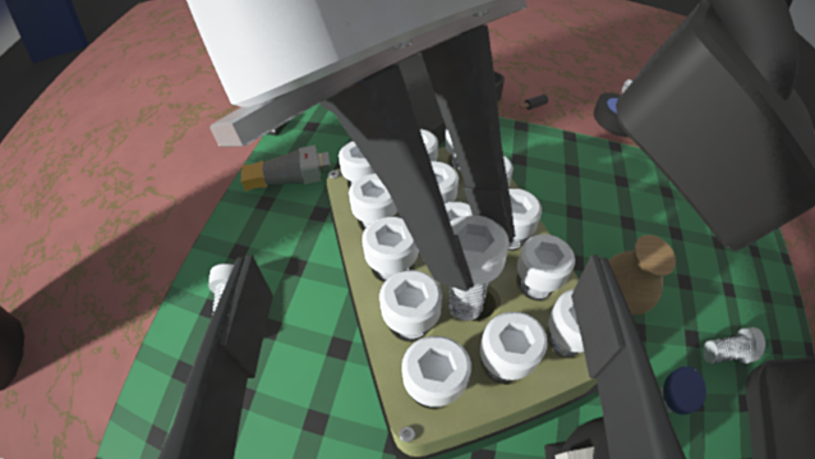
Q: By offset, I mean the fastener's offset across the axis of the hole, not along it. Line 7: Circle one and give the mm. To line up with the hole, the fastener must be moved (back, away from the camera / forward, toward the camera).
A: Back, away from the camera, 4 mm

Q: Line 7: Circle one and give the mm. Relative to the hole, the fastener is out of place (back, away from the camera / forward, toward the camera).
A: Forward, toward the camera, 4 mm

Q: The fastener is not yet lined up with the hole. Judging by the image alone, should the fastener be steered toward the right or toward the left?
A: Toward the right
